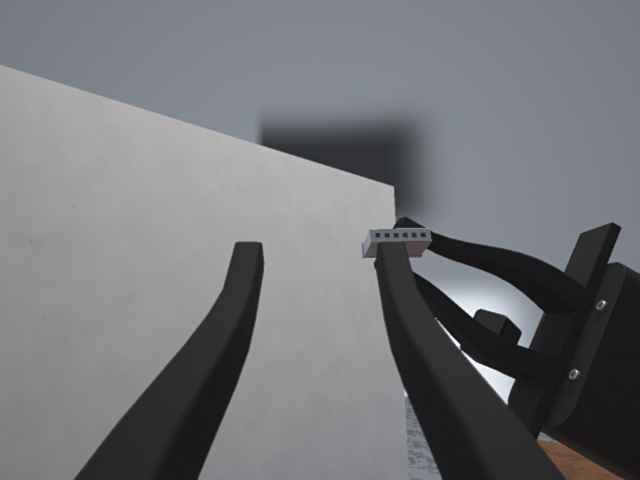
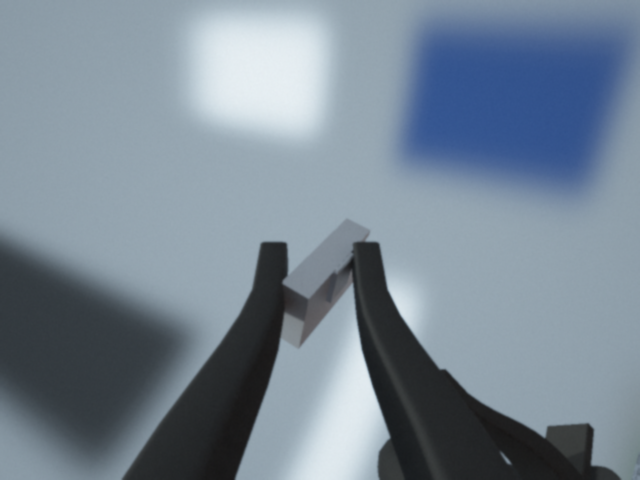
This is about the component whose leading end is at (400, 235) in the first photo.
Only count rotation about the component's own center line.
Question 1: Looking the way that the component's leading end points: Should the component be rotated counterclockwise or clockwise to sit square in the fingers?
counterclockwise

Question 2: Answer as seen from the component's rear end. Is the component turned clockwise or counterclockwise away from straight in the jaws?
clockwise

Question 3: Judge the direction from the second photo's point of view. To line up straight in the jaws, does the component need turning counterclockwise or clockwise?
counterclockwise
